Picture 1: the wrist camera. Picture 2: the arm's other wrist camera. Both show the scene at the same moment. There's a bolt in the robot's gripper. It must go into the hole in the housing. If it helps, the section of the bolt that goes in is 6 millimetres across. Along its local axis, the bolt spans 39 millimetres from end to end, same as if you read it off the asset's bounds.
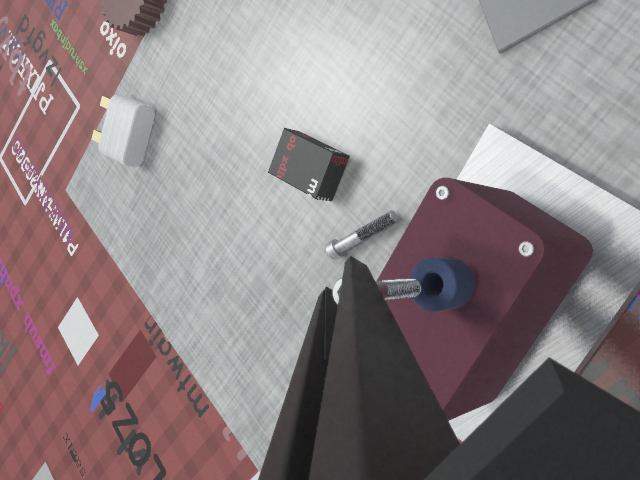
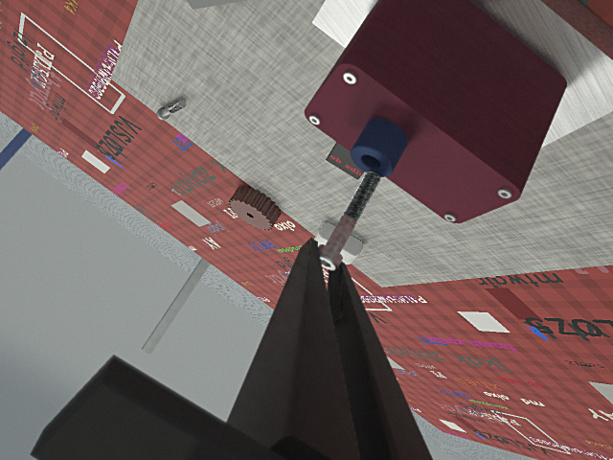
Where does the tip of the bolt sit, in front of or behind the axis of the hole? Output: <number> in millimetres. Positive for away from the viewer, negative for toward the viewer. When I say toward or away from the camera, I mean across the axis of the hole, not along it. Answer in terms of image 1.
6.0

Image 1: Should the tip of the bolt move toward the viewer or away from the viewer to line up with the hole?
Toward

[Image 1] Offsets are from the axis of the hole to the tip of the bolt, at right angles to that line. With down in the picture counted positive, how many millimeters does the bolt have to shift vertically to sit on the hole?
-0.7 mm
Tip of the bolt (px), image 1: [413, 288]
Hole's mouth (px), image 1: [432, 284]
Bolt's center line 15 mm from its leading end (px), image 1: [389, 289]
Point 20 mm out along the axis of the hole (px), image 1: [400, 286]
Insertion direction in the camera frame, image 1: [0.59, 0.02, 0.81]
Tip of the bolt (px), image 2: [373, 176]
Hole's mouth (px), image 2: [370, 162]
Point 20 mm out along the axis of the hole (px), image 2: [345, 206]
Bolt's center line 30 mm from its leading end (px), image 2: [336, 242]
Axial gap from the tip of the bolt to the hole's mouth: 1.3 mm
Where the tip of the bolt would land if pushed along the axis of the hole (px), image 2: [375, 173]
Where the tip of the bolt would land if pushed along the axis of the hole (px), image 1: [415, 287]
